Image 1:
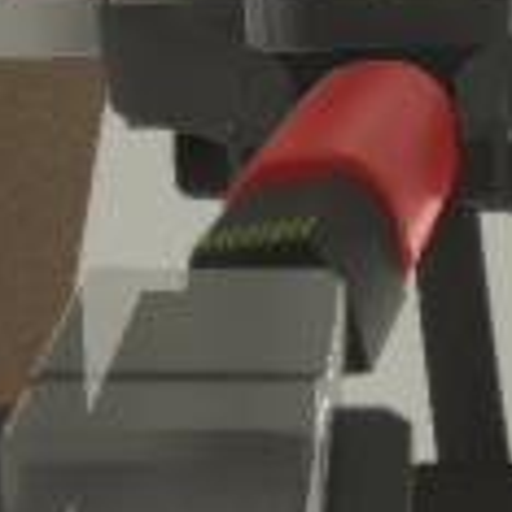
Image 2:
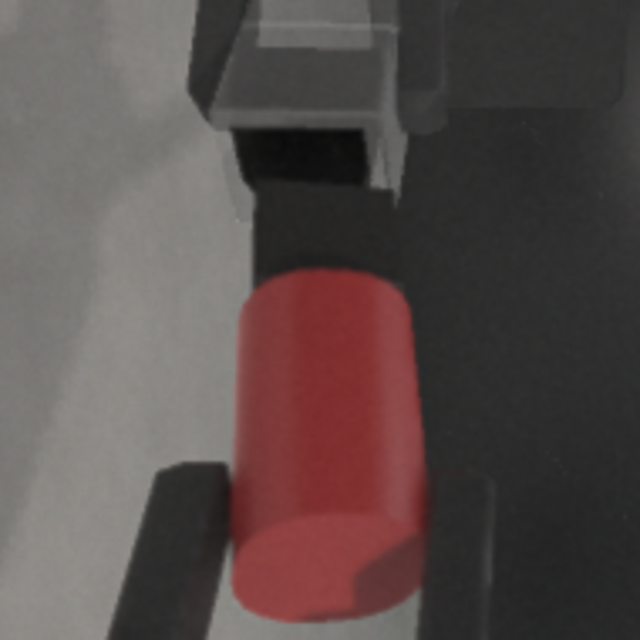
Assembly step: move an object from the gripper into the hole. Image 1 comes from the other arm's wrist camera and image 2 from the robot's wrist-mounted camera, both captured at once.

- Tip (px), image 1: [268, 315]
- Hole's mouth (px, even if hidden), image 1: [215, 370]
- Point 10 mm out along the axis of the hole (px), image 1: [232, 311]
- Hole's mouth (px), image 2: [305, 171]
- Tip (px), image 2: [320, 225]
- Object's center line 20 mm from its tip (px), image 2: [325, 361]
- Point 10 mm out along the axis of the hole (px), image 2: [291, 230]
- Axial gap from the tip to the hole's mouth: 9 mm
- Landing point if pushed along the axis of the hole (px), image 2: [332, 173]
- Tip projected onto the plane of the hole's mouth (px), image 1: [255, 368]
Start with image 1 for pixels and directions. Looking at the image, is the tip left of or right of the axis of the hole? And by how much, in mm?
3 mm right
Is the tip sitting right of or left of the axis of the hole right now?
Right
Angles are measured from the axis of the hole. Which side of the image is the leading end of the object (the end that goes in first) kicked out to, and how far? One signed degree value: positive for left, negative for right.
9.6°
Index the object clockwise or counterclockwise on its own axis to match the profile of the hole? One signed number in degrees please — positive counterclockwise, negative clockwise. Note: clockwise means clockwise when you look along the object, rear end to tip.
13.5
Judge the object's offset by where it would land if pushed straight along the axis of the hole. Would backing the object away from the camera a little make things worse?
No
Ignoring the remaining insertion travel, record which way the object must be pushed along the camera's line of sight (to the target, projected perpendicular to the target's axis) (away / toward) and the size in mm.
Away, 1 mm
